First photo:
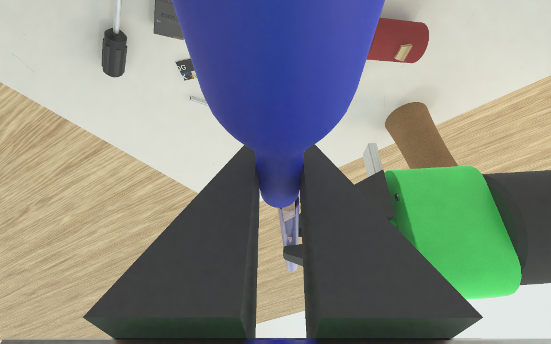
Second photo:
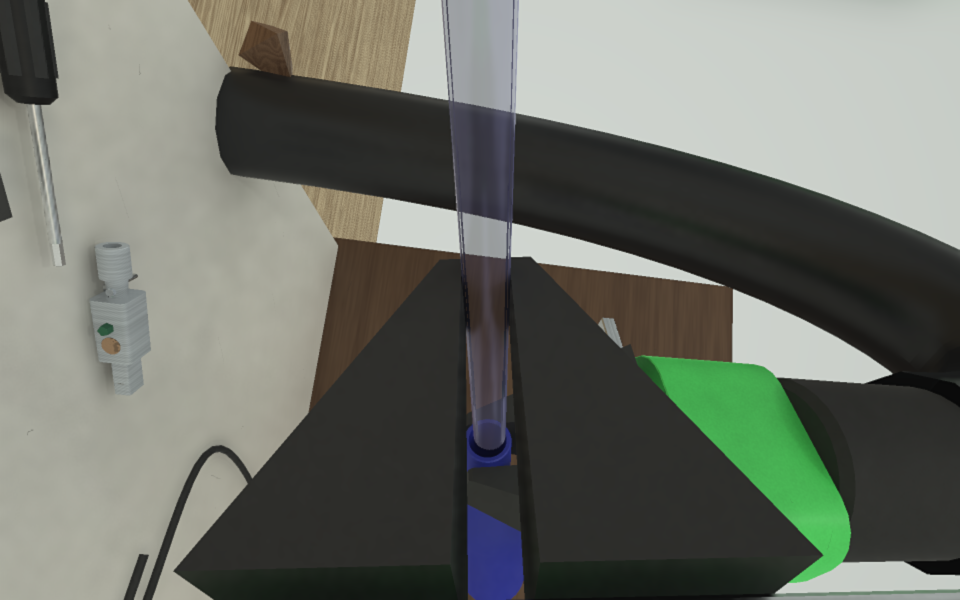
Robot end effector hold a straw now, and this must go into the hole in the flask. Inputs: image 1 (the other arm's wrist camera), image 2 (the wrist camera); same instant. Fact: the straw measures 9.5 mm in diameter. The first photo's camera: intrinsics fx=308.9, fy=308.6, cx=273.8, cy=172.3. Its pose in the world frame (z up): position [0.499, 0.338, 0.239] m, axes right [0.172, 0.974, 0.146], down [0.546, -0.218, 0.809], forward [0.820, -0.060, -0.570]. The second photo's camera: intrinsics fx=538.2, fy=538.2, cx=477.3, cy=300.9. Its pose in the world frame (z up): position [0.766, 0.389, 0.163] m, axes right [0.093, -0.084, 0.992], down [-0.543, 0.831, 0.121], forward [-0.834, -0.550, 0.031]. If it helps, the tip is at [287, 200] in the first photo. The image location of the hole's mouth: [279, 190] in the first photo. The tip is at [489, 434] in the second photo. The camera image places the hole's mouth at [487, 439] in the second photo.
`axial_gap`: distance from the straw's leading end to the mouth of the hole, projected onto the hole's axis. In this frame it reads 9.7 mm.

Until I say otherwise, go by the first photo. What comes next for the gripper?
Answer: Swing the straw's back end 2° left, pivoting on its tip. Shift the straw 3 mm left. Then push it straight in.
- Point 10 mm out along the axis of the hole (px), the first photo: [279, 199]
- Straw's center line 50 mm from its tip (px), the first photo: [289, 234]
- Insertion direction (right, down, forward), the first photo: [-0.02, -0.46, -0.89]
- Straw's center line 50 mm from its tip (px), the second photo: [487, 337]
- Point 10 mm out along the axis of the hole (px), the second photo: [487, 424]
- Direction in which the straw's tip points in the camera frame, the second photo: [0.03, 0.63, 0.78]
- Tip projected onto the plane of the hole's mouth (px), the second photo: [490, 449]
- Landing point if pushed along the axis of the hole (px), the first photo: [288, 190]
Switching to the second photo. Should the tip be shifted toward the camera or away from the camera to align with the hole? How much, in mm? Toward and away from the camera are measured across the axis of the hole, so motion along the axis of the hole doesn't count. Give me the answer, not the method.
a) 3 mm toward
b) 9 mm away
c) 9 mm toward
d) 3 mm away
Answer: d
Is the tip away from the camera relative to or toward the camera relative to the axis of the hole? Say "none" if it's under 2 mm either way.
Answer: Toward
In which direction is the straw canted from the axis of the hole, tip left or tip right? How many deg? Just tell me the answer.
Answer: 0°
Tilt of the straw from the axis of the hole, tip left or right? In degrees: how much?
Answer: 0°
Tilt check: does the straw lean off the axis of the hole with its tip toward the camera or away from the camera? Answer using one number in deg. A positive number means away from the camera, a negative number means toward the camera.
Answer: 2
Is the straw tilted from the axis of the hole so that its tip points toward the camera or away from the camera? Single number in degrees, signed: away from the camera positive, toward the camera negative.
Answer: 2
